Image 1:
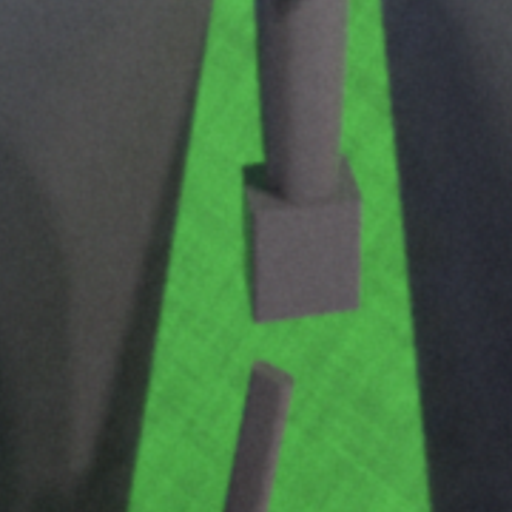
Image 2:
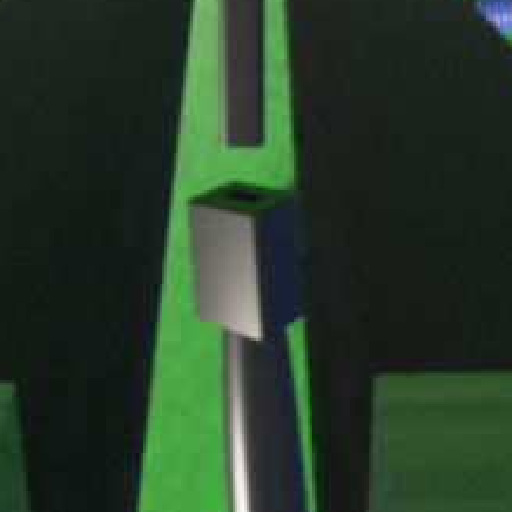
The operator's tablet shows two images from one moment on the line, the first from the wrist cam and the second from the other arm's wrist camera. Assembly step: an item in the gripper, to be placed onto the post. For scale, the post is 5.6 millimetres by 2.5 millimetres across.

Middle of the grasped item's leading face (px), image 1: (300, 291)
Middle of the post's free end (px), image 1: (273, 372)
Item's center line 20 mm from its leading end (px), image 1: (300, 141)
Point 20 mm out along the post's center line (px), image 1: (305, 212)
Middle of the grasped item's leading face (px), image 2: (243, 196)
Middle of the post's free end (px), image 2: (242, 143)
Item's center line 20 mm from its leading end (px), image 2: (255, 354)
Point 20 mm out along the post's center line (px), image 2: (243, 288)
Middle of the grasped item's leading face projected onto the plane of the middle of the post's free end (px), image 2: (243, 131)
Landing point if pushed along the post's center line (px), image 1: (286, 360)

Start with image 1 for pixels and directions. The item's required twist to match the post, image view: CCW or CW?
CW

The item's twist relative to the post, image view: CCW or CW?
CCW

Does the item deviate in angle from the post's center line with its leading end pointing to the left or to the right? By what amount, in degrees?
9° right

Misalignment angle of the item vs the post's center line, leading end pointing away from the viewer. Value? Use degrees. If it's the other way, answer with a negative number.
+10

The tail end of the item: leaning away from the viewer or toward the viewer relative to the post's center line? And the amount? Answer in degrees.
10° toward

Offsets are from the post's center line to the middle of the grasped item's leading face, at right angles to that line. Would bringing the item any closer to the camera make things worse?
No

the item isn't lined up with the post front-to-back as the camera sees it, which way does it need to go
forward, toward the camera

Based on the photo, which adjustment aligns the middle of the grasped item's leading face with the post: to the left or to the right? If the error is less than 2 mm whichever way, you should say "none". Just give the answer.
none

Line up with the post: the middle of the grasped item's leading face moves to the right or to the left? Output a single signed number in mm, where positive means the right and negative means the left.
-1.2

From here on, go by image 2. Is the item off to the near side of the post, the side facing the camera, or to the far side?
far
